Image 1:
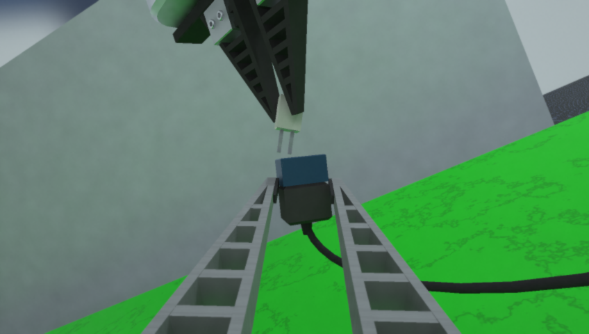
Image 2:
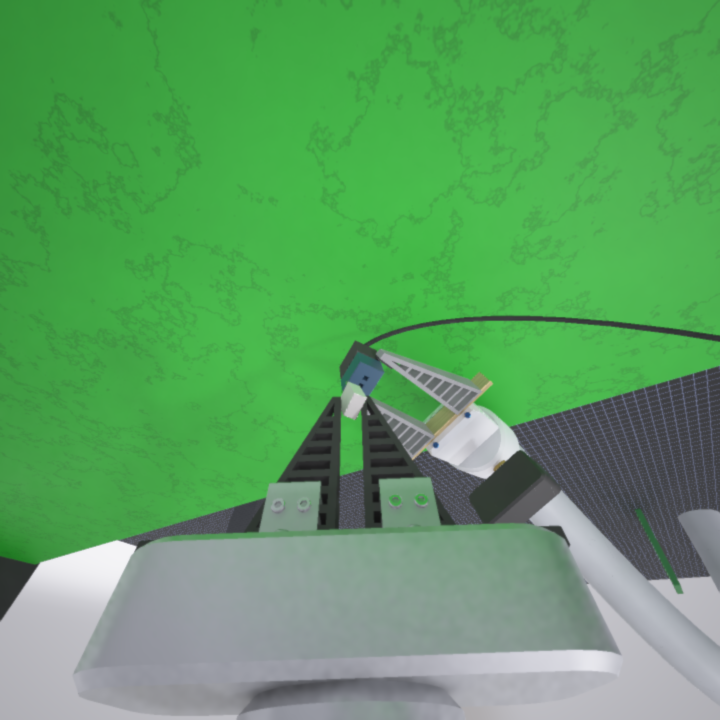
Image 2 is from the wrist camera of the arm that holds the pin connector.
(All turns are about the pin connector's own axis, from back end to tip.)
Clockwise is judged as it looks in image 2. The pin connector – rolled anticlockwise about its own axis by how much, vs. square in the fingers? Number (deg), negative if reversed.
-28
